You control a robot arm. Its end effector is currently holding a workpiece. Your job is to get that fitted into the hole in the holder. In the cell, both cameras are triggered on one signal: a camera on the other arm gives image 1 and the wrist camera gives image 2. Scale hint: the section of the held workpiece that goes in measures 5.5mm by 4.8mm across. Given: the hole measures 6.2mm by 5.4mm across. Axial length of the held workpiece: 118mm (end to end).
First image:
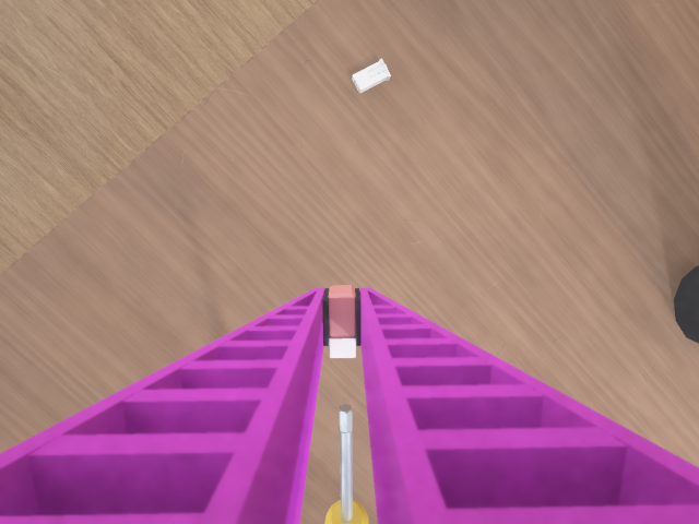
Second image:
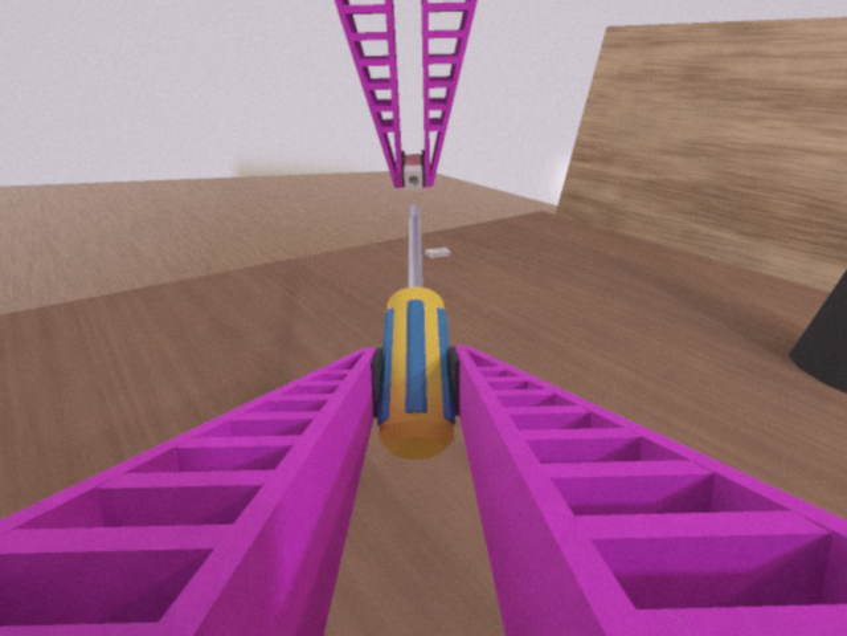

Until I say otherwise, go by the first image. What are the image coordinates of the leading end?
(345, 408)
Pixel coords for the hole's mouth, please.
(342, 350)
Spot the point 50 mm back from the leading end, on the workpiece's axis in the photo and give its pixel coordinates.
(346, 496)
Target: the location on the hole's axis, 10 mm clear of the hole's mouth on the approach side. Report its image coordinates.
(343, 373)
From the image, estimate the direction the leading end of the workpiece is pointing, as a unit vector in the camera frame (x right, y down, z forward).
[-0.01, -0.95, -0.32]
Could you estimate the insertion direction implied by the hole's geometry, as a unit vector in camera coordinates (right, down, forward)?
[-0.01, -0.96, -0.28]
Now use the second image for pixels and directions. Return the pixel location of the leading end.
(414, 208)
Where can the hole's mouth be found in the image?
(413, 180)
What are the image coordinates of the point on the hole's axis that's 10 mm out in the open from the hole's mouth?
(413, 189)
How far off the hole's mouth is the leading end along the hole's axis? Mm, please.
27 mm
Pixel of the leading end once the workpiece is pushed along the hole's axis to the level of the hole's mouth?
(414, 183)
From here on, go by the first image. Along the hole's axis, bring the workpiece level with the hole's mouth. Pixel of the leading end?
(344, 348)
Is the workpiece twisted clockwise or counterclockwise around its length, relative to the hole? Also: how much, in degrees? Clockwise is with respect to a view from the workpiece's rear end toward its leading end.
Can't tell exactly from this view: somewhere between 31° clockwise and 0°. I'd look again from closer, or from another side.
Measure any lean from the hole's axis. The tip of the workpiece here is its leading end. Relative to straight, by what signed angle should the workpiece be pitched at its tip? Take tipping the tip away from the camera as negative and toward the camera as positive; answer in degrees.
-2°
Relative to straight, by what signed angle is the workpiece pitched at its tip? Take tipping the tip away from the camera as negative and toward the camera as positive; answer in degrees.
+2°
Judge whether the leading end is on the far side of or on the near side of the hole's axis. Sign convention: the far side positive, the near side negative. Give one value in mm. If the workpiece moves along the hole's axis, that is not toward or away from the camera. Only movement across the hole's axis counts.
+1
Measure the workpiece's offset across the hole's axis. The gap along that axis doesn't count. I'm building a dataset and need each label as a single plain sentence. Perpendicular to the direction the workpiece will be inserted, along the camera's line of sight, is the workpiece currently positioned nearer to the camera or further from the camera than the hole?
It is positioned further from the camera.
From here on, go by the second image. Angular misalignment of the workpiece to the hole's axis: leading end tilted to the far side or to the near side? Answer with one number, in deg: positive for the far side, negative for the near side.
-2
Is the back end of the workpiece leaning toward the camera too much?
No
